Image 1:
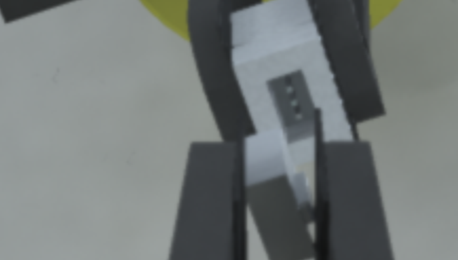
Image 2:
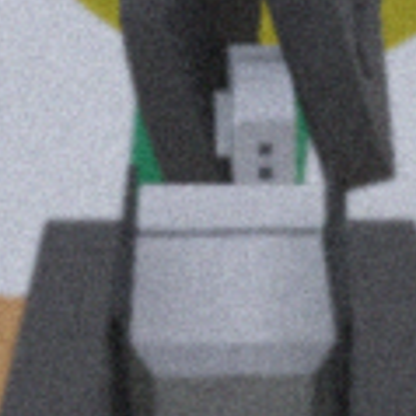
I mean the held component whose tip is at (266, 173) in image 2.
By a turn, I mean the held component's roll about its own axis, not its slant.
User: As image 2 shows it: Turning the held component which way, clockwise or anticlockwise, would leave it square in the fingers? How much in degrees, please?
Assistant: anticlockwise, 18 deg

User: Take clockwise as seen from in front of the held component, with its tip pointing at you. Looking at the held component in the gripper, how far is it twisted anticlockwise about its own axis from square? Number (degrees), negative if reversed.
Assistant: -18

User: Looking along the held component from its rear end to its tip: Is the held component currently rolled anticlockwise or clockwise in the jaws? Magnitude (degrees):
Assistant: anticlockwise, 18 deg

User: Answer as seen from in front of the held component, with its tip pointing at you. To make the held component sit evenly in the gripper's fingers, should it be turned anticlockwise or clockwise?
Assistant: anticlockwise

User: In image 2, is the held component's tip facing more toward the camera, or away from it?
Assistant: toward
